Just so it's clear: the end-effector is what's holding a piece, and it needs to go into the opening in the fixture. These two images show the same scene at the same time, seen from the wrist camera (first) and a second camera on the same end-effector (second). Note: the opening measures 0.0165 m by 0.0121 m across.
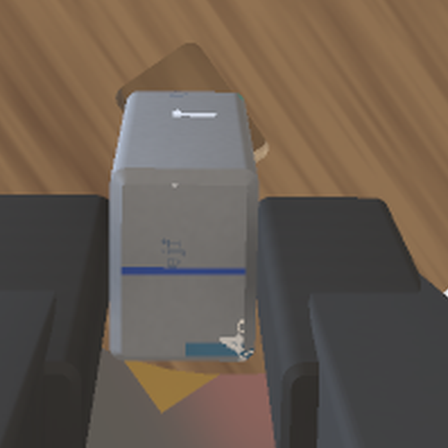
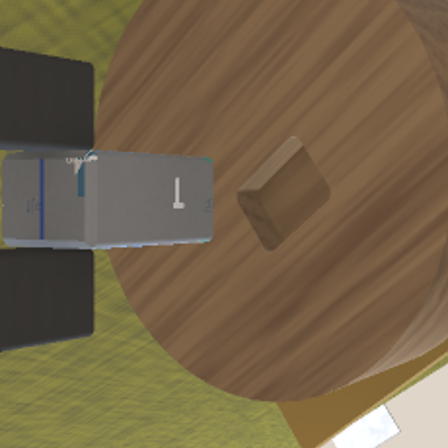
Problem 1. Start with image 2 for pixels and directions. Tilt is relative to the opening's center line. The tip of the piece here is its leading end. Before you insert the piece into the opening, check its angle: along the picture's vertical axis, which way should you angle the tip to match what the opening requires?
Up
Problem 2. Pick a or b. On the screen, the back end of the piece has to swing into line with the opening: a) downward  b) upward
a
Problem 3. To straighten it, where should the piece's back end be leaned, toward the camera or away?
It should be leaned away from the camera.
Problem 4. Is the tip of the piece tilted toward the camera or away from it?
away
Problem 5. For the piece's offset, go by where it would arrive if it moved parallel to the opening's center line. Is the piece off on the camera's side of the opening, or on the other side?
the other side
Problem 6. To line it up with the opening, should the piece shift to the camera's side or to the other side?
the camera's side
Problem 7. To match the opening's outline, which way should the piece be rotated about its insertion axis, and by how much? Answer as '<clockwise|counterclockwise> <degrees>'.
counterclockwise 36.0
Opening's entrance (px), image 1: [191, 122]
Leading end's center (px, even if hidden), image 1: [184, 167]
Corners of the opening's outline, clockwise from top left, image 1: [110, 94], [193, 37], [273, 150], [190, 207]
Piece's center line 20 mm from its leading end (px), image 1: [183, 257]
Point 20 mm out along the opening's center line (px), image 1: [180, 169]
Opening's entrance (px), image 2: [281, 194]
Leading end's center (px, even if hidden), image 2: [172, 199]
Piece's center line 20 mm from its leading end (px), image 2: [59, 199]
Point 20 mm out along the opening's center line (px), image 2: [191, 202]
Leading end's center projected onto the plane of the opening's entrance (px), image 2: [276, 191]
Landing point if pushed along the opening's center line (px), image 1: [196, 115]
